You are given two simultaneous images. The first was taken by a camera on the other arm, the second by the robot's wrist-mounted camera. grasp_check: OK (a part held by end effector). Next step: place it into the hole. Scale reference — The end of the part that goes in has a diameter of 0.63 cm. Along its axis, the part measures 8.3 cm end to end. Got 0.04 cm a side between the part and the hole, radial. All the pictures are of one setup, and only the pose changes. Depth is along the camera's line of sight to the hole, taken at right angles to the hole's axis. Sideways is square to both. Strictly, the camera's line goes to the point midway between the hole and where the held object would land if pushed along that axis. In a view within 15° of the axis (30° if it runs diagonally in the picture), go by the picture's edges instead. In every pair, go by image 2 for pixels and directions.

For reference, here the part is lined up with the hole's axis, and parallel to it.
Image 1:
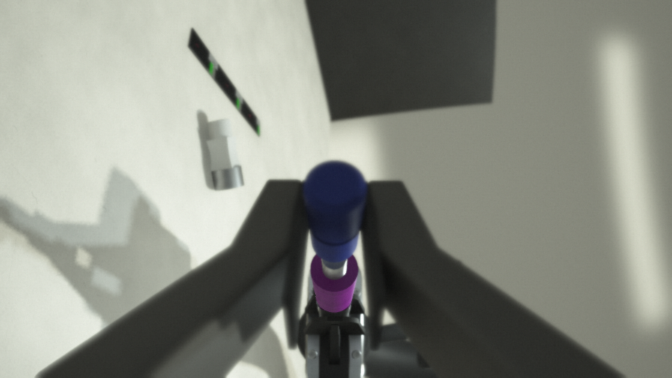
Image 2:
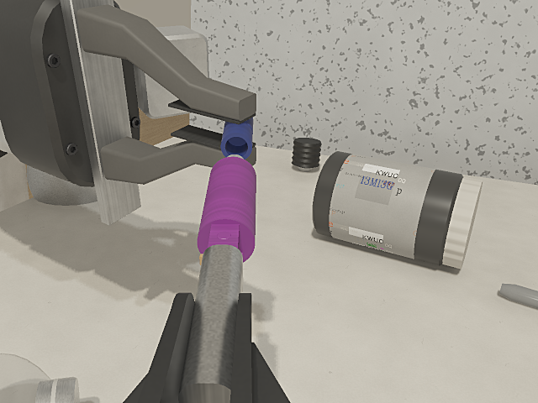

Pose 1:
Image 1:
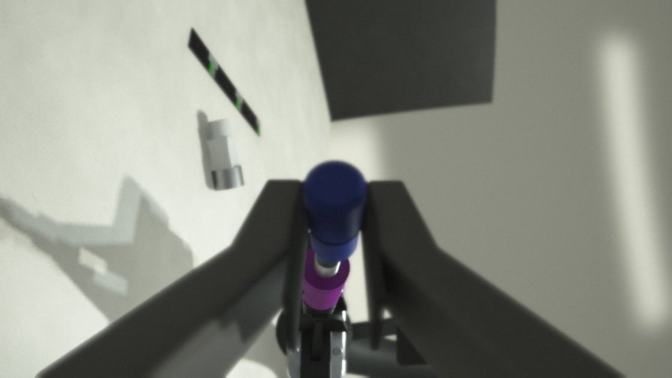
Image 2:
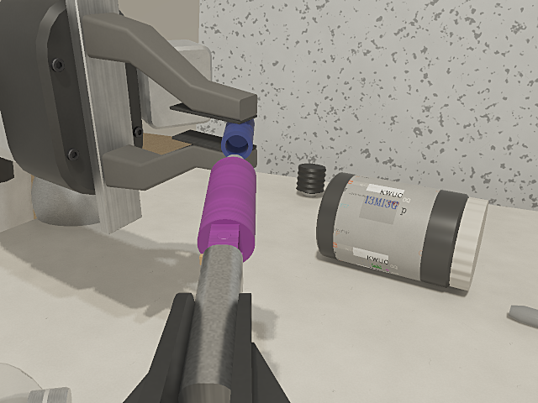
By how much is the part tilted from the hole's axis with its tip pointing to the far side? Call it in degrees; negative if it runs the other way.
-4

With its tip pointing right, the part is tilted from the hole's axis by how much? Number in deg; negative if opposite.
-2

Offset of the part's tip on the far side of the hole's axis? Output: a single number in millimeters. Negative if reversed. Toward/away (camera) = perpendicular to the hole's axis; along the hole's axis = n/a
1.5

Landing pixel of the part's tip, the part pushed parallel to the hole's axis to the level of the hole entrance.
(236, 150)

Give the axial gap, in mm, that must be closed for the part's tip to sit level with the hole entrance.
10.8 mm

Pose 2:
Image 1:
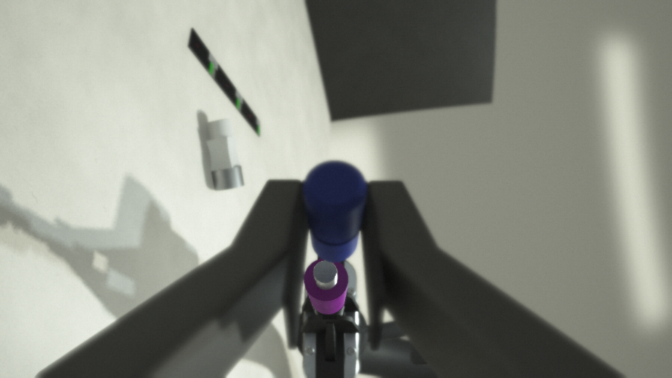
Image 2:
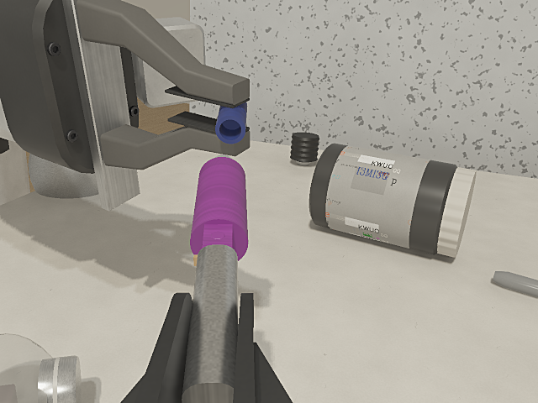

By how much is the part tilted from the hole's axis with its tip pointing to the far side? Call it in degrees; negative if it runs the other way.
1

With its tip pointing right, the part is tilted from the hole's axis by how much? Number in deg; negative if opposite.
-3

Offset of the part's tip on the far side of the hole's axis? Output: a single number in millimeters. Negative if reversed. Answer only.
2.5

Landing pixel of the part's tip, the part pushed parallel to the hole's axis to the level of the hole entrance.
(227, 136)

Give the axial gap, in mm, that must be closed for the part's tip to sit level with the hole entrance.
20.1 mm

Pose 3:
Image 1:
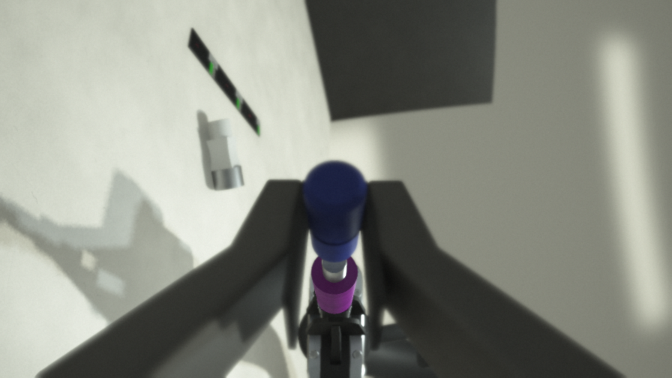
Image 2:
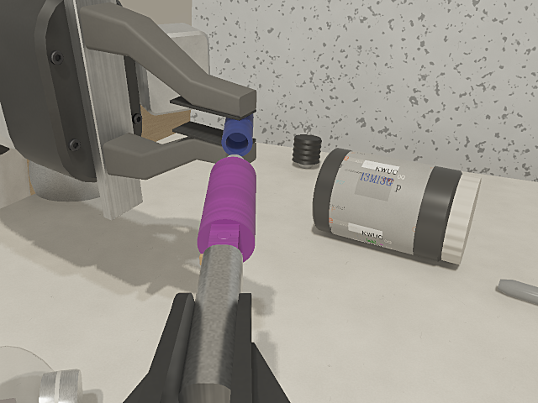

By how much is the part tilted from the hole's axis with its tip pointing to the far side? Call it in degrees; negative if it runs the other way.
0

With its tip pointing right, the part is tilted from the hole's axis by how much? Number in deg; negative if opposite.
0

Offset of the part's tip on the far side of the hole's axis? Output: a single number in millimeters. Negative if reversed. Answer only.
0.0

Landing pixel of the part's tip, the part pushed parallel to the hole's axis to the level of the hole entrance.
(237, 142)

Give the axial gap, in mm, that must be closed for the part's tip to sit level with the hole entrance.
14.7 mm

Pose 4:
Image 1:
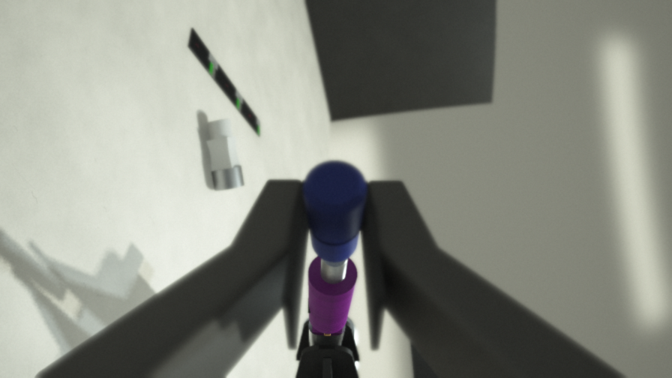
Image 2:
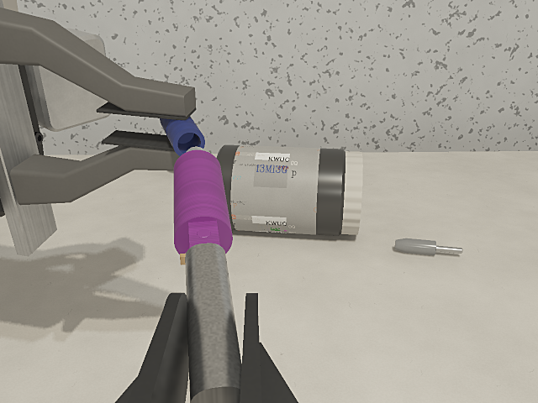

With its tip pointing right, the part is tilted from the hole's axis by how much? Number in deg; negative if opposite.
11

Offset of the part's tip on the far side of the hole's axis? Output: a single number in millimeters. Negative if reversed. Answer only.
-0.2

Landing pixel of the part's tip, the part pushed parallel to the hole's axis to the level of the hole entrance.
(188, 143)

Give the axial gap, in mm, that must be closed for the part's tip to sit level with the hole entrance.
9.6 mm

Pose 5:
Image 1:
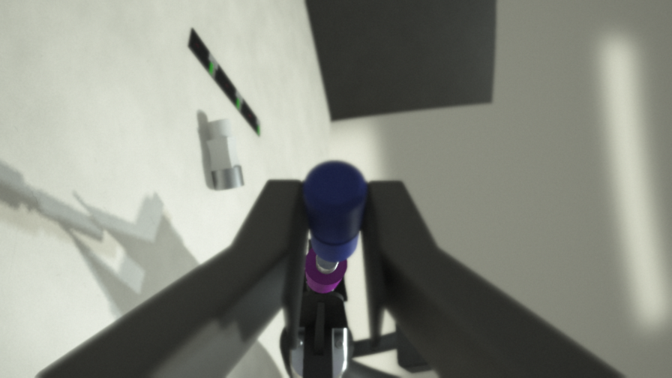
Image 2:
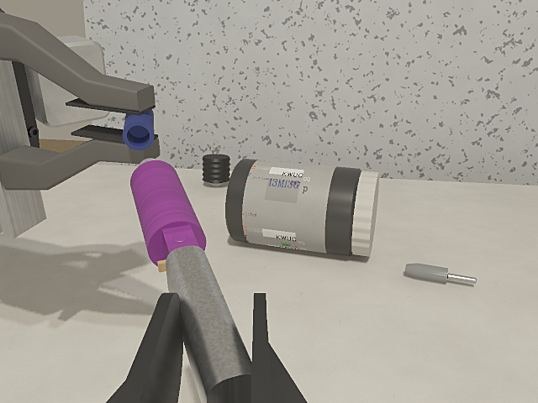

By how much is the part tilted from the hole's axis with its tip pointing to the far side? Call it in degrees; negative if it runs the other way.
-2

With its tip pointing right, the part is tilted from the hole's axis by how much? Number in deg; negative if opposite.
-9

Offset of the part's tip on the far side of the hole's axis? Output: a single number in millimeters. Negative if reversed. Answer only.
1.3

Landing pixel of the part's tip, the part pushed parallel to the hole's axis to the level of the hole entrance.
(150, 140)

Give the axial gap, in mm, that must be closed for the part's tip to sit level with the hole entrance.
22.6 mm
